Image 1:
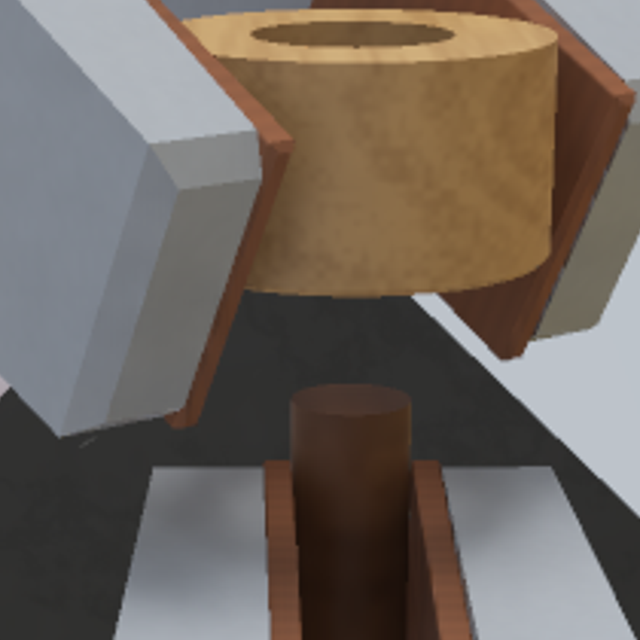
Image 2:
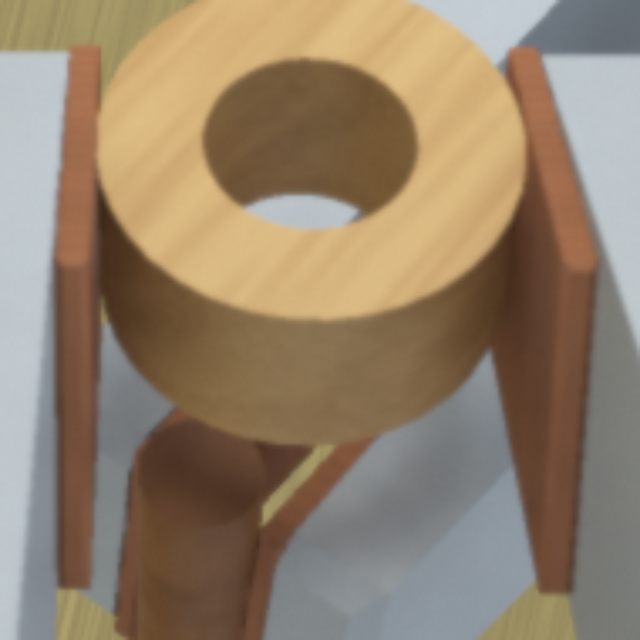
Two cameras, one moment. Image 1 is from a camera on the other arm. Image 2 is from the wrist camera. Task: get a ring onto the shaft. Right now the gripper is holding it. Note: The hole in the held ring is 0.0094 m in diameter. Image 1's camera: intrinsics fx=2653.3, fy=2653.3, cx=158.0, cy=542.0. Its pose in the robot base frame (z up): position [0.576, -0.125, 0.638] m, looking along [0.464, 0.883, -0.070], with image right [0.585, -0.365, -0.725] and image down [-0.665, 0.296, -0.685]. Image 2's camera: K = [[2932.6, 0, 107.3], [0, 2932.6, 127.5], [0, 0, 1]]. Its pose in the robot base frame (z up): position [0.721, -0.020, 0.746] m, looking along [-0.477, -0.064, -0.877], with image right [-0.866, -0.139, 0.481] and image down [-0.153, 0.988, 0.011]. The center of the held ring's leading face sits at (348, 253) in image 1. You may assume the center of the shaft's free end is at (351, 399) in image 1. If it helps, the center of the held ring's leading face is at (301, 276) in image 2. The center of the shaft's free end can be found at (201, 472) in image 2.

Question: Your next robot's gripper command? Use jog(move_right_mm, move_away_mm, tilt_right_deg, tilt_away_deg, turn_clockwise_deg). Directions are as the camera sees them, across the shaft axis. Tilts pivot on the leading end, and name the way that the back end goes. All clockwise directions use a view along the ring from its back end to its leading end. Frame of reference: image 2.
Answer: jog(-4.2, -5.3, 0, 0, 0)
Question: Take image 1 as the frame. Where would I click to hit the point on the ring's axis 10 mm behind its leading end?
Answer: (352, 37)
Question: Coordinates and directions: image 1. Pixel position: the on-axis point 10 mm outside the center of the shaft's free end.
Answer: (354, 202)
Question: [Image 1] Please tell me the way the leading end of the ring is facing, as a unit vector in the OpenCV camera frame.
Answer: [0.01, 0.95, 0.31]
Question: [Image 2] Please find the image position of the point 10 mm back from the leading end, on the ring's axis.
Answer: (310, 143)
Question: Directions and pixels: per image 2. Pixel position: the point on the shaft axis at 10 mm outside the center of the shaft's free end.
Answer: (204, 355)
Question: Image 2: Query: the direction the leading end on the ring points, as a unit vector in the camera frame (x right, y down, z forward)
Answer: [0.01, 0.62, 0.79]
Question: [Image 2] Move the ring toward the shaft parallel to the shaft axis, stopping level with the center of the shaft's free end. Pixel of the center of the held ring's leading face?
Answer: (293, 382)
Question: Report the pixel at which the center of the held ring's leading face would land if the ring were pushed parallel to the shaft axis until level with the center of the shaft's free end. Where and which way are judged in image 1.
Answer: (346, 436)
